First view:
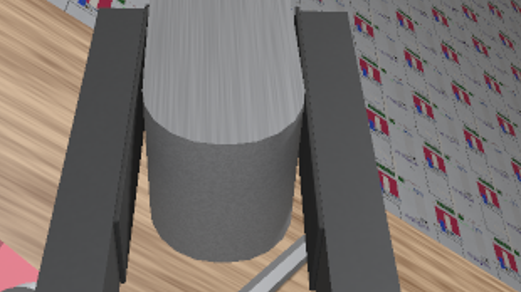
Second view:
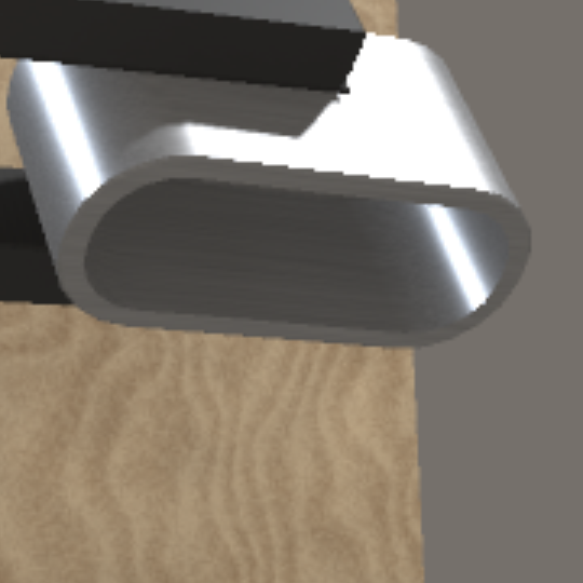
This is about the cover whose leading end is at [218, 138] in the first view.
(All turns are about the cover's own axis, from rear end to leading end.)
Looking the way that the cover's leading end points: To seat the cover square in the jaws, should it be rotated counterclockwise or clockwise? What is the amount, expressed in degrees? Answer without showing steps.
2 degrees clockwise
